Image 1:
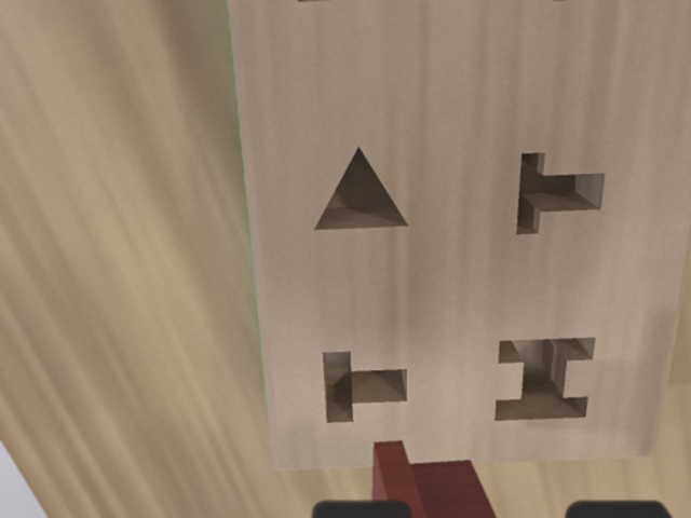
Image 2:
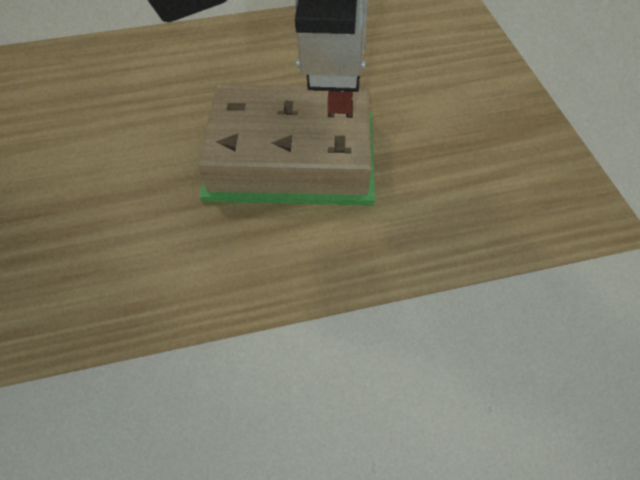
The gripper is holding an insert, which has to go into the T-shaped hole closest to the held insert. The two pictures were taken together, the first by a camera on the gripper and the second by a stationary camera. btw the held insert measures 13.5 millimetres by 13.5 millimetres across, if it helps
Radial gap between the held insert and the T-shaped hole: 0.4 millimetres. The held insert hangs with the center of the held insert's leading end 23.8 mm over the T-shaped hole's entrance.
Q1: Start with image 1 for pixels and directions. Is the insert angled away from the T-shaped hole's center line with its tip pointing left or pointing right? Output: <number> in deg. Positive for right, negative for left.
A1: -5

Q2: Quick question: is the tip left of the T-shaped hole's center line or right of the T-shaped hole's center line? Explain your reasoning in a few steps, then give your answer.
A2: Tip at (420, 479), T-shaped hole at (365, 386)
Gap along the axis ≈ 23.8 mm
Pushed straight in, it lands at (402, 383)
Its miss has a component of 37.1 px right
Scale that way ≈ 5.77 px/mm
Offset = 37.1 / 5.77 = 6.4 mm
Final answer: right

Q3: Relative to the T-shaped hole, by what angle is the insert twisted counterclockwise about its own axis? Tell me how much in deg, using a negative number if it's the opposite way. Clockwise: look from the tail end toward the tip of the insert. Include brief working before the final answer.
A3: Across its tip, its midline runs from (372, 482) to (468, 476)
Matched to the T-shaped hole, that would run from (372, 484) to (468, 474)
So it's rolled about 3° clockwise
Final answer: -3
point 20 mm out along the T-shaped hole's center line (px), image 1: (372, 464)
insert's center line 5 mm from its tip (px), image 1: (429, 506)
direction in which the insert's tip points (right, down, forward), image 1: [-0.09, -0.35, 0.93]
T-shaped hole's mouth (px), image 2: (339, 144)
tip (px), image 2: (340, 106)
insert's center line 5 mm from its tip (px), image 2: (340, 98)
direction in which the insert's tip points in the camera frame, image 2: [0.00, 0.61, 0.79]
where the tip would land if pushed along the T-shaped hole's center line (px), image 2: (339, 136)
